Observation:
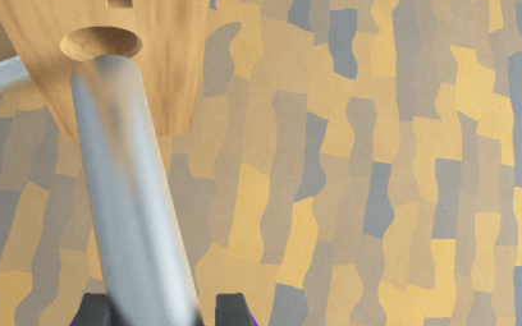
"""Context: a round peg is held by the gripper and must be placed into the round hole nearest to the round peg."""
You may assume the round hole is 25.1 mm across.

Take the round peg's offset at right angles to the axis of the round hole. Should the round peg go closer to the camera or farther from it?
Closer
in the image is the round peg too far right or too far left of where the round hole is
too far right
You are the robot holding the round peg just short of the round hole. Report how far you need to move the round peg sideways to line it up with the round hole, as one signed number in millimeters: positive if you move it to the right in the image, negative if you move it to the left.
-0.9 mm
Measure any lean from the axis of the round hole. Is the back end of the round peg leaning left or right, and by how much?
Right, 8°
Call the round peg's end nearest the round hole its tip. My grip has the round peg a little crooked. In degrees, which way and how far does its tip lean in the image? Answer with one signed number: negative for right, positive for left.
8°
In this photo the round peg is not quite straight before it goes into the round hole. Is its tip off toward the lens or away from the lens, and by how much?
Away from the lens, 14°
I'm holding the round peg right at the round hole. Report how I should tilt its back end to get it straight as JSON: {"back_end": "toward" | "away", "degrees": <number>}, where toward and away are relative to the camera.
{"back_end": "away", "degrees": 14}
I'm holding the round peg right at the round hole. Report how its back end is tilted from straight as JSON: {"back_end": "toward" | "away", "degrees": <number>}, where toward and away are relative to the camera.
{"back_end": "toward", "degrees": 14}
